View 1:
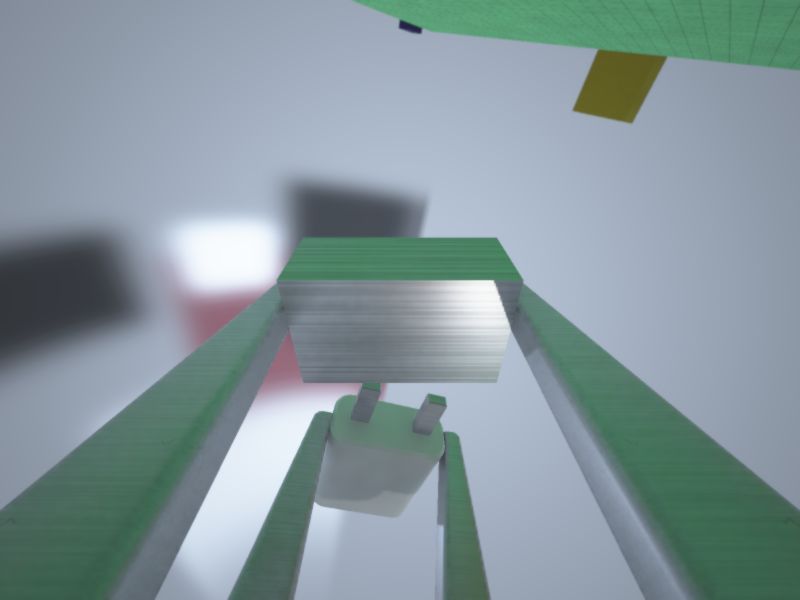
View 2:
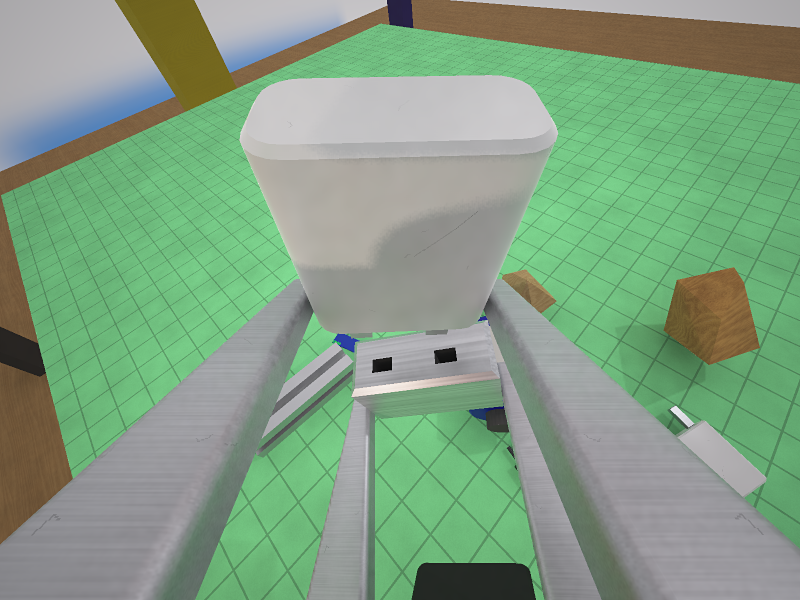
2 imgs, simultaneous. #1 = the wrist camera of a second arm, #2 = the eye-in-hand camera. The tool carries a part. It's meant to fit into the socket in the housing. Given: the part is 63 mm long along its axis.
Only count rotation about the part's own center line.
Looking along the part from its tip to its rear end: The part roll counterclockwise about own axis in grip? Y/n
no

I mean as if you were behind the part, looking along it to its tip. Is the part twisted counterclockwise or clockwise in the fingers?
counterclockwise

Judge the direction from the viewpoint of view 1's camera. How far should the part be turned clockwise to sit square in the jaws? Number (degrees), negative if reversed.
-3

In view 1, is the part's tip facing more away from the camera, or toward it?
toward
